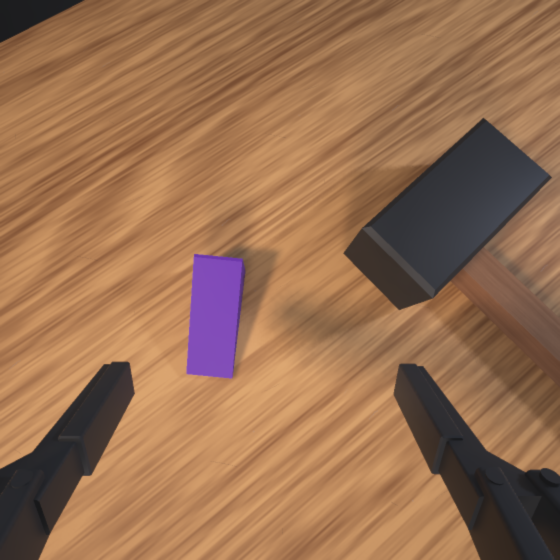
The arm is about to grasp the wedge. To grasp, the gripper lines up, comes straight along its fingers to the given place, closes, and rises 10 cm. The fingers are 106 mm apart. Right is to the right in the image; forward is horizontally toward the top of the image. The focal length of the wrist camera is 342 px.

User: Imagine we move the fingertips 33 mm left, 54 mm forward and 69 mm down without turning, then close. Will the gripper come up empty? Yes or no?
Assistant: No

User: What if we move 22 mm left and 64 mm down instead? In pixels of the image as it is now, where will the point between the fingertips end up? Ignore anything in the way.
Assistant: [228, 371]

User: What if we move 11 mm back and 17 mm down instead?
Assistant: [266, 402]

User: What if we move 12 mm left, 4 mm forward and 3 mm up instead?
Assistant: [235, 368]

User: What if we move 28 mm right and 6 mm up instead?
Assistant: [339, 379]

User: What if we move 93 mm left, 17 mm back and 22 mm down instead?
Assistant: [57, 416]

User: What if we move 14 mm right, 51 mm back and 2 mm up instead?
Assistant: [302, 524]

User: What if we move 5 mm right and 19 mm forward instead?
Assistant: [279, 330]
